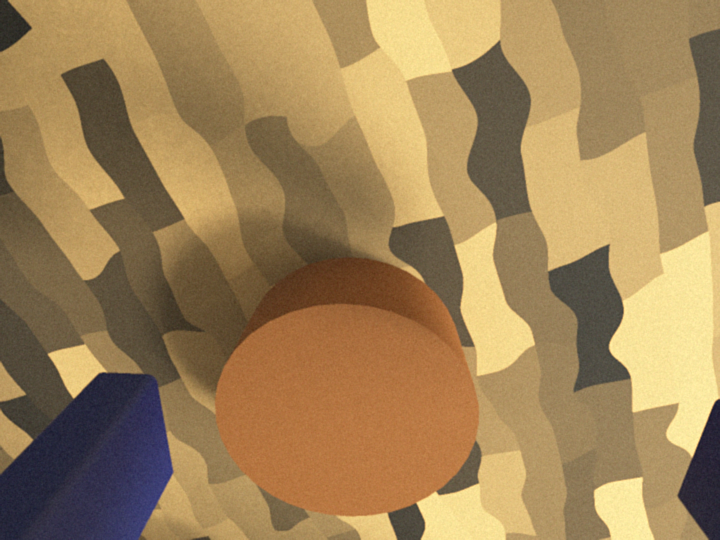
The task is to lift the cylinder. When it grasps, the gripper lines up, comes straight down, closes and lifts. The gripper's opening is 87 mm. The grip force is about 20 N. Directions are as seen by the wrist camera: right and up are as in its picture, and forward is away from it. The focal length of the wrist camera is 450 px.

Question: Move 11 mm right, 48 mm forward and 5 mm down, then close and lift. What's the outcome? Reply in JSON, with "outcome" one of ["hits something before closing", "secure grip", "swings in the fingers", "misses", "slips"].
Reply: {"outcome": "hits something before closing"}
